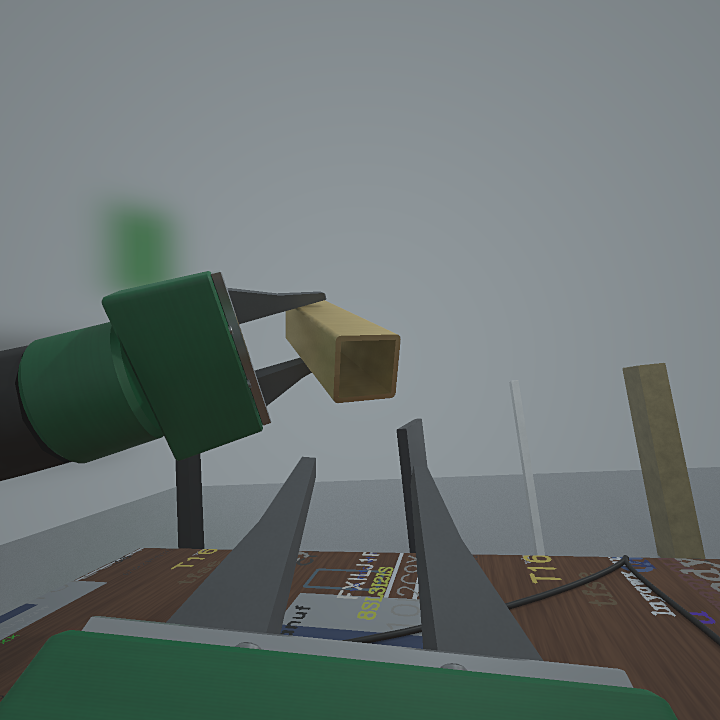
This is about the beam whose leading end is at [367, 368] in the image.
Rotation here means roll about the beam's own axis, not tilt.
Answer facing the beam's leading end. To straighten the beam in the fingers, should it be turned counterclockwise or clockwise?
Counterclockwise
